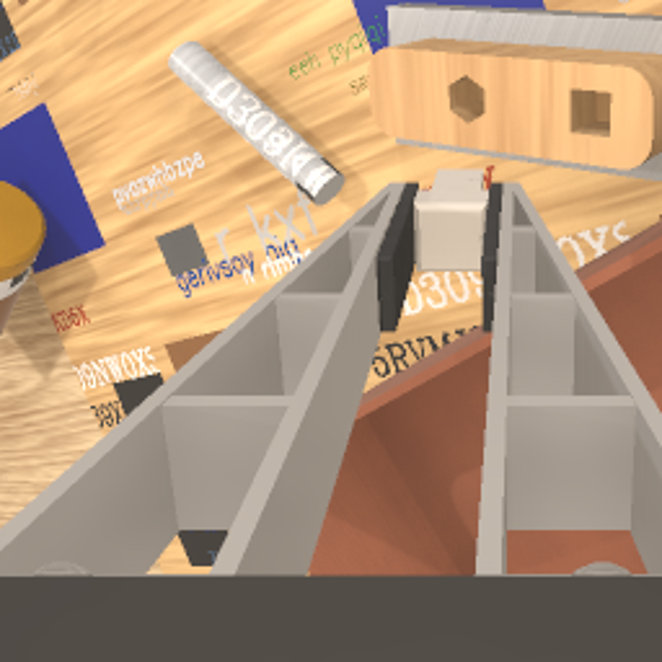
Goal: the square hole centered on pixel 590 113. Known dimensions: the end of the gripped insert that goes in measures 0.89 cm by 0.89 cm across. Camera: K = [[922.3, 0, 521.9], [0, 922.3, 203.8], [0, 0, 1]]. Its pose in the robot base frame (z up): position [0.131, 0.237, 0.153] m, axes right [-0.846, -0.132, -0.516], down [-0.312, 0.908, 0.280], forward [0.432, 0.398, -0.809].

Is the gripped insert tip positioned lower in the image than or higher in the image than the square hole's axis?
Lower
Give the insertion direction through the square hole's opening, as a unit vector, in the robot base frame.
[0.00, 0.00, -1.00]
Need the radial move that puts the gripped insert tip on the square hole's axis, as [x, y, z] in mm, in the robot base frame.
[-8.1, -10.6, 0.0]
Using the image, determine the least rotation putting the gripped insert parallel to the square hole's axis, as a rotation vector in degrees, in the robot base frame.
[-5, 31, 0]
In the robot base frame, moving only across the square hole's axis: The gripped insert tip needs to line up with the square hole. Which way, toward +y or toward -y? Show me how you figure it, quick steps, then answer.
Move toward the bottom of the picture ≈ -3.5 mm, along [-0.61, 0.79, 0.00]
Move away from the viewer ≈ -12.9 mm, along [0.79, 0.61, 0.00]
y: -3.5 × 0.79 + -12.9 × 0.61 = -10.6 mm
So: -y
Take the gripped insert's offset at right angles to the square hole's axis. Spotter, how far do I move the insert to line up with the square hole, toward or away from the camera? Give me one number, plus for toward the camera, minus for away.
+12.9 mm
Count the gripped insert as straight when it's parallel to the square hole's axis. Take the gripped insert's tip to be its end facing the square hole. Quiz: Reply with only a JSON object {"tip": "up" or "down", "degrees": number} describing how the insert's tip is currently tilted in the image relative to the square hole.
{"tip": "up", "degrees": 14}
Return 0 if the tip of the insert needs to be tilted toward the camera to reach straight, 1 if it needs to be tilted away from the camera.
0
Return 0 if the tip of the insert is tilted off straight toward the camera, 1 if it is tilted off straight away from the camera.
1
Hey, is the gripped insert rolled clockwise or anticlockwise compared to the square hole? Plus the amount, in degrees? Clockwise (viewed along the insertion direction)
Clockwise, 1°
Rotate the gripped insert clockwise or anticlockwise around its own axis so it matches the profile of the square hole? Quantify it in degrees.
Anticlockwise, 1°
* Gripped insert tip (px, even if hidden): [461, 190]
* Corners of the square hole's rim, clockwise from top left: [570, 88], [611, 92], [610, 137], [570, 132]
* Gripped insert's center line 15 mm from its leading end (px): [456, 215]
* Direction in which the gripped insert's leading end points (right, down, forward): [0.00, -0.32, 0.95]
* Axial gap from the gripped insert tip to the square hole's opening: 36.2 mm
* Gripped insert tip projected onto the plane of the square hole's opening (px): [551, 147]
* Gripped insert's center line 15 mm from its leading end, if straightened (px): [414, 211]
